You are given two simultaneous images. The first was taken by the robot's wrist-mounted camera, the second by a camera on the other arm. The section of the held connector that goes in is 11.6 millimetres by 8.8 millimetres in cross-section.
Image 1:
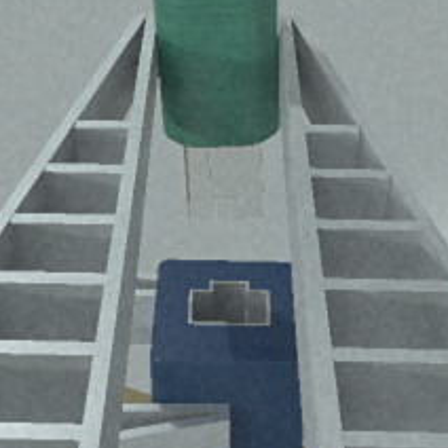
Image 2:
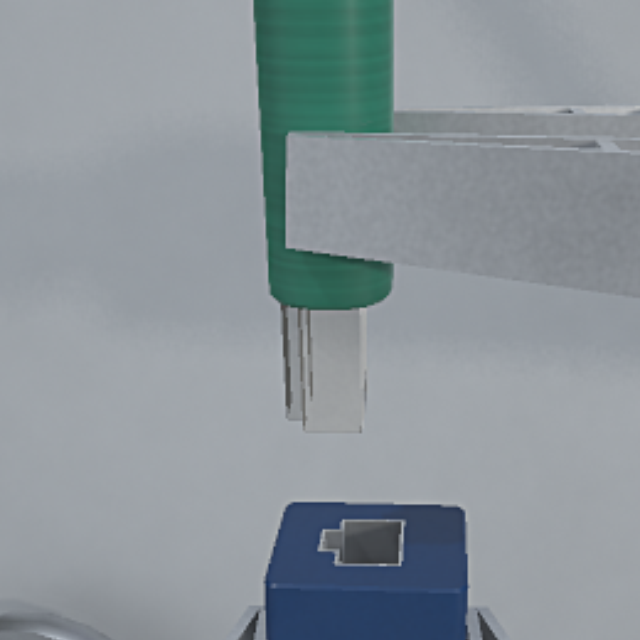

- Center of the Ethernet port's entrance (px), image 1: [229, 307]
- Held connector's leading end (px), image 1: [226, 206]
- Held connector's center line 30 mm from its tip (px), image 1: [217, 36]
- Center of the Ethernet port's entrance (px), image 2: [370, 541]
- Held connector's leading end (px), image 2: [336, 413]
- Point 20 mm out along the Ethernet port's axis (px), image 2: [371, 385]
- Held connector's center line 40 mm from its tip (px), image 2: [325, 36]
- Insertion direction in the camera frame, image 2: [0.00, 0.88, 0.47]
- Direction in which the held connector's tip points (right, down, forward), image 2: [0.01, 0.85, 0.52]
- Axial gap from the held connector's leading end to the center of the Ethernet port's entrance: 16.8 mm
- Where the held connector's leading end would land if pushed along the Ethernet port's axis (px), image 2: [337, 544]
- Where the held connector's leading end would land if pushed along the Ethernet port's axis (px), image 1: [224, 290]

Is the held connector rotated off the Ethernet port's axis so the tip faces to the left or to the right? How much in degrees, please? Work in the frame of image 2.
Right, 1°

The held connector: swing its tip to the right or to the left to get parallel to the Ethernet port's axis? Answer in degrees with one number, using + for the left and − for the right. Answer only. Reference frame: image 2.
1

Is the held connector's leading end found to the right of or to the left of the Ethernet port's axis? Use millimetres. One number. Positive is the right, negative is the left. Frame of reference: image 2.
-4.0

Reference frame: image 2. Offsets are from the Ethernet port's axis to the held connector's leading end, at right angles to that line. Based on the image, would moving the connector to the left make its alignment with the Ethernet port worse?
Yes

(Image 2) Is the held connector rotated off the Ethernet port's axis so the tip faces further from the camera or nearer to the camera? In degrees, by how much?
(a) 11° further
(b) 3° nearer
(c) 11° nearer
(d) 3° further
d
